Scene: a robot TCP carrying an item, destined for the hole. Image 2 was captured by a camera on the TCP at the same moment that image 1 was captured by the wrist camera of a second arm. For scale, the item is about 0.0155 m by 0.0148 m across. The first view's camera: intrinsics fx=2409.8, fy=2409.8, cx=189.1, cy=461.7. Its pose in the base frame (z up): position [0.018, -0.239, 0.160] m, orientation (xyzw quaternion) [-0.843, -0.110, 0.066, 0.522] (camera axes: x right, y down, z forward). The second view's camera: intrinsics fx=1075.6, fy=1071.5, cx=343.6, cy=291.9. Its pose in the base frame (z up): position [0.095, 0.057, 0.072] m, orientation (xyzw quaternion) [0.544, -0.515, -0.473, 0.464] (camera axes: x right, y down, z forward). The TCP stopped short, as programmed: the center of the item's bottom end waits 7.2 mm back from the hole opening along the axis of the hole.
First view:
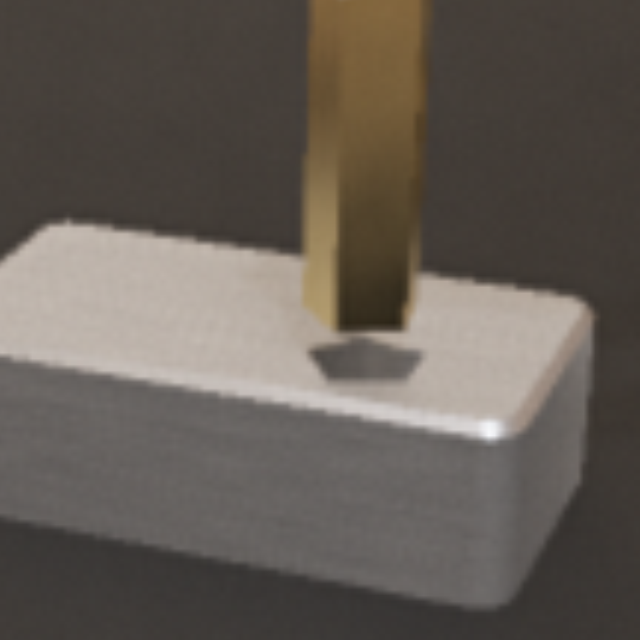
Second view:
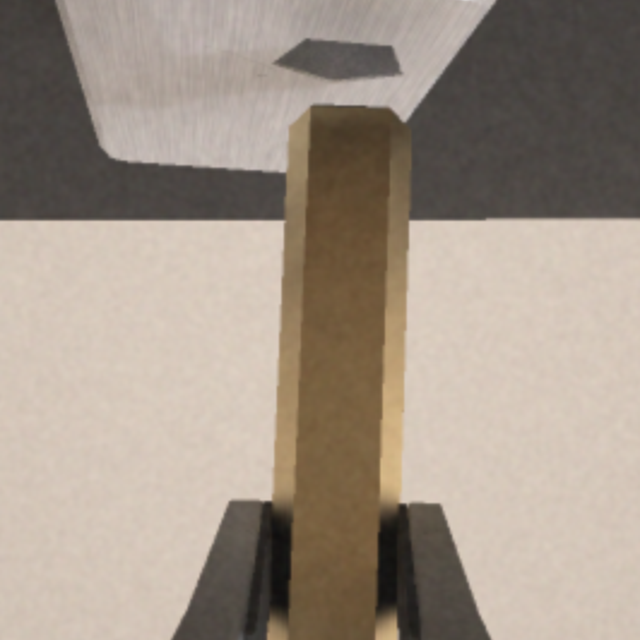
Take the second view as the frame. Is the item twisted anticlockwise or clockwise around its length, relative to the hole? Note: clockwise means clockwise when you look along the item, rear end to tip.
anticlockwise
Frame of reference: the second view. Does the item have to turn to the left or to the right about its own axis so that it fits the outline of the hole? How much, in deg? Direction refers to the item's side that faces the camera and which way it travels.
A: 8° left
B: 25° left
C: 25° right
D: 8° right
D
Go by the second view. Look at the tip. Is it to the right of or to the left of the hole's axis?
right
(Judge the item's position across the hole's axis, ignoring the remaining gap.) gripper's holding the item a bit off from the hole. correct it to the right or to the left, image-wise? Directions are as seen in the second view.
to the left
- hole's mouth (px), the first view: (366, 360)
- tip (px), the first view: (362, 314)
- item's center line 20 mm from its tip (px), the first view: (368, 172)
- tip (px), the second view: (350, 120)
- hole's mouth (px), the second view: (341, 62)
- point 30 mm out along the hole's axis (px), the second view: (331, 301)
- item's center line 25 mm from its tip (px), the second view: (343, 320)
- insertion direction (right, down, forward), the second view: [0.04, -0.99, 0.12]
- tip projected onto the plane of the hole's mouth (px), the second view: (352, 64)
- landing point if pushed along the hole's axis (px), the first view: (360, 364)
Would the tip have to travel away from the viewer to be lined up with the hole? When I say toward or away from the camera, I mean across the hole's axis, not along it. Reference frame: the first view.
yes
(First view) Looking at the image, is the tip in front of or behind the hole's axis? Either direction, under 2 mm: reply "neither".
neither
